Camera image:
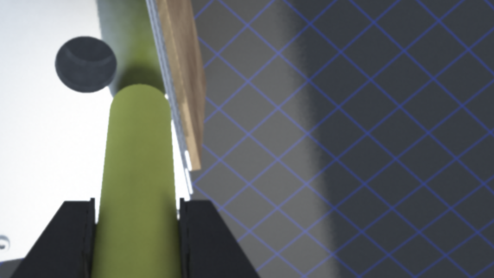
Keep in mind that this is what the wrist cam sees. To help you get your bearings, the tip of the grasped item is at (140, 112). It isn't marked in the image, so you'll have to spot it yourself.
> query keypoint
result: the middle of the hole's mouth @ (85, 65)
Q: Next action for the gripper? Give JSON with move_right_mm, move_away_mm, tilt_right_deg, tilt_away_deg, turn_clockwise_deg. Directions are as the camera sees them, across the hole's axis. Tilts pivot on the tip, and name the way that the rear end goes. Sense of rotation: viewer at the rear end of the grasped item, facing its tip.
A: {"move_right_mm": -13.2, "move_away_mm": -7.6, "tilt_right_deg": 0, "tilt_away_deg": 0, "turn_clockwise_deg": 0}
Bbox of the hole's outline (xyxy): [54, 35, 117, 93]
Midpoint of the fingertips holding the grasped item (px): (137, 215)
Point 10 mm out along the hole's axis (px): (82, 82)
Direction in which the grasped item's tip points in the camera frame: [0.00, -0.39, 0.92]
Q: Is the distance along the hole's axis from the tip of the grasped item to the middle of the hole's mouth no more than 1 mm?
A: No
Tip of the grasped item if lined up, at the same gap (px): (83, 76)
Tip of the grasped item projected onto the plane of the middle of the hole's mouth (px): (140, 101)
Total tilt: 0.0°
